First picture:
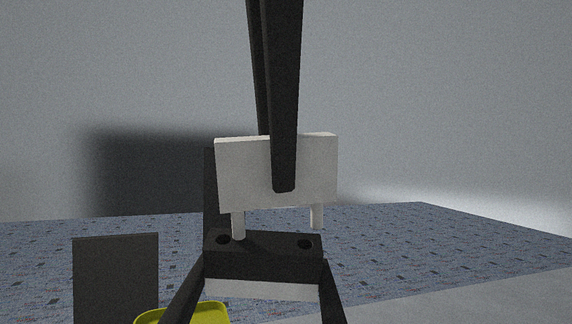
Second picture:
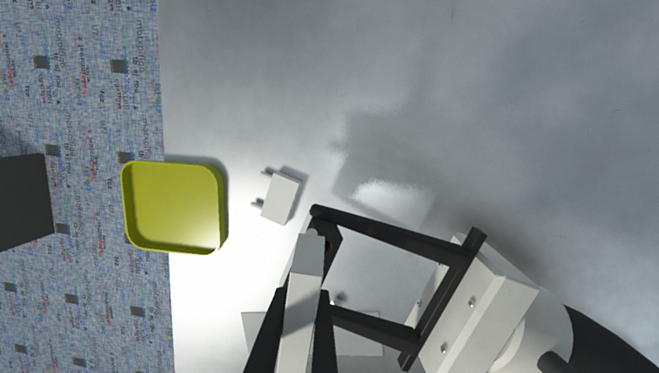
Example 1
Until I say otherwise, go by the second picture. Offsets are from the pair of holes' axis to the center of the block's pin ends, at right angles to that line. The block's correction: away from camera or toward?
Away from the camera.
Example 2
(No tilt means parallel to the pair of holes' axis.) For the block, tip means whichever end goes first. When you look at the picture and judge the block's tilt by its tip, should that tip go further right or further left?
The tip should go further left.
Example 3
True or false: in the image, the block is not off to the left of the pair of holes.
False
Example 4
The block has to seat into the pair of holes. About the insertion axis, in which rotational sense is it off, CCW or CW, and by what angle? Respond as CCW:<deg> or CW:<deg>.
CCW:14
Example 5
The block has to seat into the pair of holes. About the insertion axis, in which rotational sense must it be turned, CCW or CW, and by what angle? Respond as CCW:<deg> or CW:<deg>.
CW:14
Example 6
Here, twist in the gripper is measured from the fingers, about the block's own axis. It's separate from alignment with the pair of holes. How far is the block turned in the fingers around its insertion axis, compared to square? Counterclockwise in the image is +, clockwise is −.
-5°
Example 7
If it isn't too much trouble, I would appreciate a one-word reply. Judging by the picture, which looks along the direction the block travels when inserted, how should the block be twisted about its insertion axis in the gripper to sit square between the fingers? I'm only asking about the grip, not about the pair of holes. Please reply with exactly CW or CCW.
CCW
